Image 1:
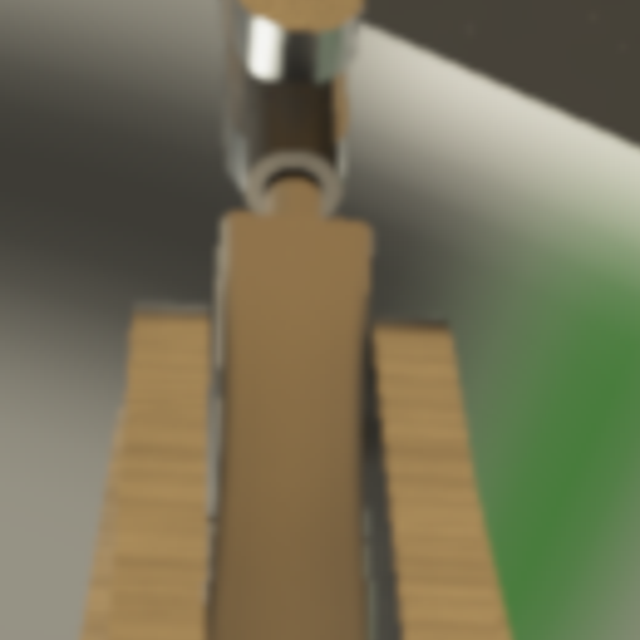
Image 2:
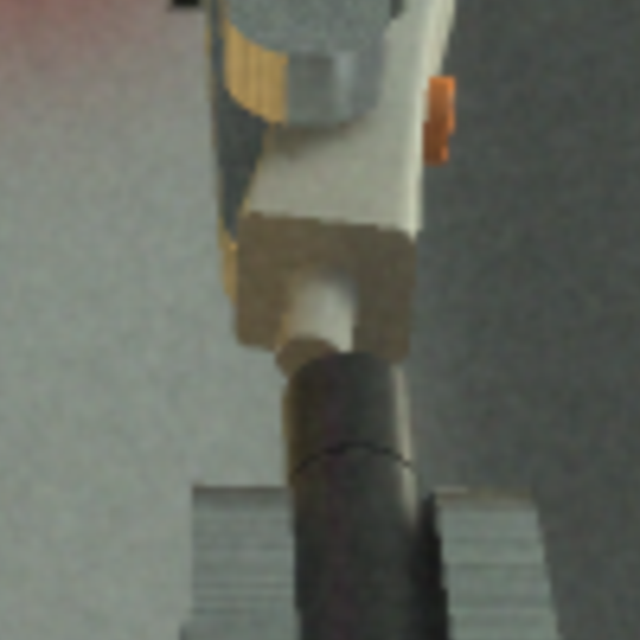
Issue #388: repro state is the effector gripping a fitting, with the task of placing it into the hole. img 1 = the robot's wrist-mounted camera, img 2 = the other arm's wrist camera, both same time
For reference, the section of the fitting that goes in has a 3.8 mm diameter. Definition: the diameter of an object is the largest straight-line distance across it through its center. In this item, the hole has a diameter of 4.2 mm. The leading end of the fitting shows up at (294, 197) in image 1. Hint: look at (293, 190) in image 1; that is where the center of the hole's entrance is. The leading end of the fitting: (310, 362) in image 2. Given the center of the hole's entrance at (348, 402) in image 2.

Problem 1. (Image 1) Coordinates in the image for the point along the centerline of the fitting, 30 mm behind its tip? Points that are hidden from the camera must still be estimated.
(284, 622)

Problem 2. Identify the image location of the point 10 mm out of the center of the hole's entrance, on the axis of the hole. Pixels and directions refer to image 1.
(297, 293)

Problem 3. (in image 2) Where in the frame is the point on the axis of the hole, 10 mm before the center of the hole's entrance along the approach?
(339, 274)

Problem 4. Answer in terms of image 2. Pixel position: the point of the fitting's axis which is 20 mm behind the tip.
(352, 124)

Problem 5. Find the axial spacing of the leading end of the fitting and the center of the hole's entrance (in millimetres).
2.8 mm

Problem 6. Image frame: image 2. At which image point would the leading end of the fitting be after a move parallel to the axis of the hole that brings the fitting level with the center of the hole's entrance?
(312, 399)

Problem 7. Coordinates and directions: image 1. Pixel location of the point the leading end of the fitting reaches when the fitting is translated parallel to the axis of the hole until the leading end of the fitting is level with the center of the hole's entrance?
(293, 169)

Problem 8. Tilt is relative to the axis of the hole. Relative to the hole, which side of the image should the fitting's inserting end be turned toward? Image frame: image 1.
Left

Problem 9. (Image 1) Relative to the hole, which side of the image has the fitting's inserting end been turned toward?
Right

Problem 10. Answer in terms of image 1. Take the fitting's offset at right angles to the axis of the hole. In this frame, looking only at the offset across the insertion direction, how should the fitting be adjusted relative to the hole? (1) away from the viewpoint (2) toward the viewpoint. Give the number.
1

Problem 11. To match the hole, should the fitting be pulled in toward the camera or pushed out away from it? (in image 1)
Pushed out

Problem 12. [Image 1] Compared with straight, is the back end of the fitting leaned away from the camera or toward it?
Away from the camera

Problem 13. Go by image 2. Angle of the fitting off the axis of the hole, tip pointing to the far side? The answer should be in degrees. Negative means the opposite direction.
1

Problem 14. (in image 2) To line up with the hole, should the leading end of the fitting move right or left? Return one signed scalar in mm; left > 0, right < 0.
-1.8
